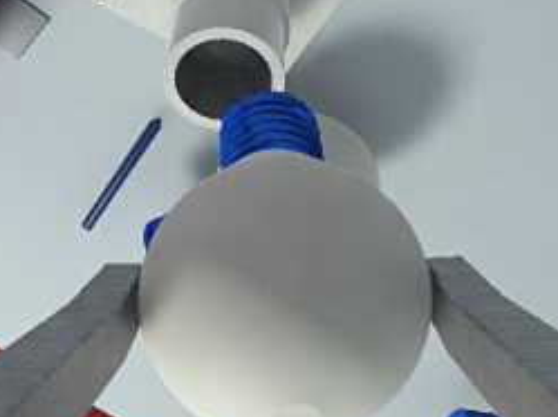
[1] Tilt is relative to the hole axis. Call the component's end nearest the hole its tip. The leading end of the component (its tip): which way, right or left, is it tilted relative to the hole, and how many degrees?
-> Left, 3°

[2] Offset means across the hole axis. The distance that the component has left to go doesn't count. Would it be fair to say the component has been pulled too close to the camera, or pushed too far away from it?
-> pushed

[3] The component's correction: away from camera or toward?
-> Toward the camera.

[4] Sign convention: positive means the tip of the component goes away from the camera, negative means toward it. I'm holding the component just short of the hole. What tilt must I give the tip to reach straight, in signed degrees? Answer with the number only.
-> -3

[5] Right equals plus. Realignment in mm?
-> -12.8 mm

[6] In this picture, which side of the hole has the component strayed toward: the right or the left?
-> It has strayed toward the right.
